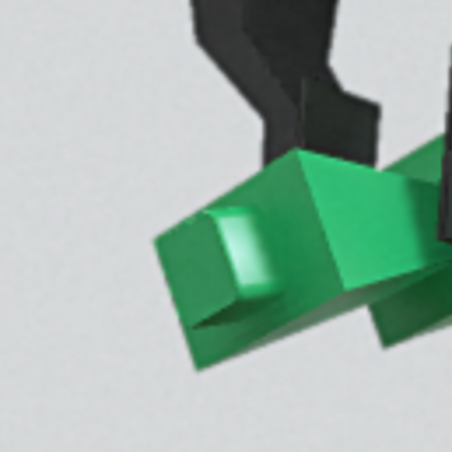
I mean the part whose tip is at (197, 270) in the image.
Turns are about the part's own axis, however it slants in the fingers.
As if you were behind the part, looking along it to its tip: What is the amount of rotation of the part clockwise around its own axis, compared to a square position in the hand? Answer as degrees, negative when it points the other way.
15.7
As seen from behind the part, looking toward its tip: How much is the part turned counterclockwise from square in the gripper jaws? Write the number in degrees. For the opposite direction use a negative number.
-15.7
